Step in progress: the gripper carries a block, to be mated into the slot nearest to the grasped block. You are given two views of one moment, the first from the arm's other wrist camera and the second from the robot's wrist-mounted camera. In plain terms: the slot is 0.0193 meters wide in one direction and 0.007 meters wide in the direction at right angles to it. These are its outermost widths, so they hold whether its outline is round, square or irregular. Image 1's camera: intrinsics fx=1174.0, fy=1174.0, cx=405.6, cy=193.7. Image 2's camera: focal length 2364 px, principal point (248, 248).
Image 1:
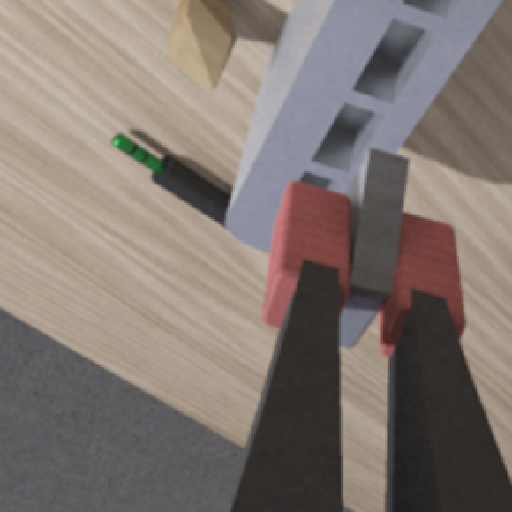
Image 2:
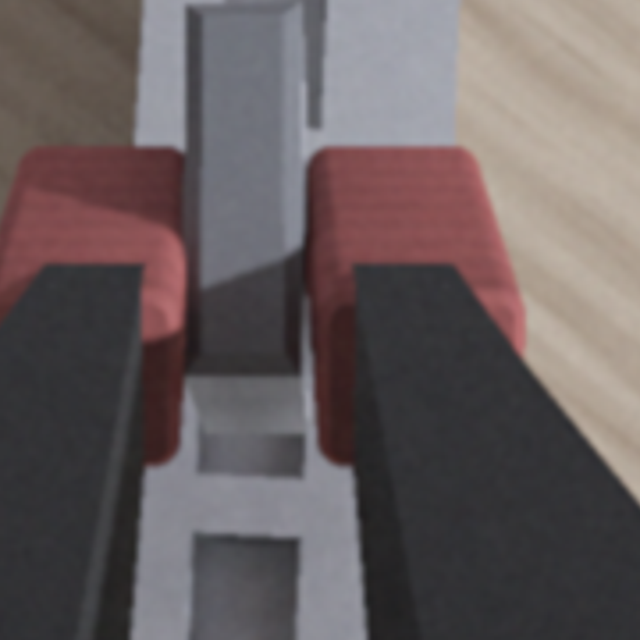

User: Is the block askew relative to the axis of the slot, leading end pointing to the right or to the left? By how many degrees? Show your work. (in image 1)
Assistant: Leading end at (372, 180)
20 mm back along its center line: (353, 308)
If it were straight, that would be at (348, 307)
The difference has a component of 5.1 px to the right
At about 7.63 px/mm, that's 5.1 / 7.63 = 0.7 mm
Its tail end leans asin(0.7 / 20) = 2° that way, so its leading end points to the left
Answer: 2 degrees left

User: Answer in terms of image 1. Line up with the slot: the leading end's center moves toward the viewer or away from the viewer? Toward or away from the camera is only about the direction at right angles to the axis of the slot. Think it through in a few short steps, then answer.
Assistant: Leading end at (372, 180), slot at (393, 63)
Gap along the axis ≈ 21.7 mm
Pushed straight in, it lands at (395, 60)
Its miss has a component of 3.4 px toward the viewer
Scale that way ≈ 4.14 px/mm
Offset = 3.4 / 4.14 = 0.8 mm
Answer: away

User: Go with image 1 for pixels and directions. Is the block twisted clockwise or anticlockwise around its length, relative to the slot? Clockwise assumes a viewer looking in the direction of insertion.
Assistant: anticlockwise
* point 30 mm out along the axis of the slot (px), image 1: (360, 233)
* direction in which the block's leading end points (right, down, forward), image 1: [0.11, -0.85, 0.52]
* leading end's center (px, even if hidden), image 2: (257, 274)
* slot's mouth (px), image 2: (257, 327)
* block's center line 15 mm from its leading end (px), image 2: (247, 215)
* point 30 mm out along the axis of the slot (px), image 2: (259, 227)
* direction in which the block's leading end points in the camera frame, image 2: [0.03, 0.21, 0.98]
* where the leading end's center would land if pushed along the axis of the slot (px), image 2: (255, 340)
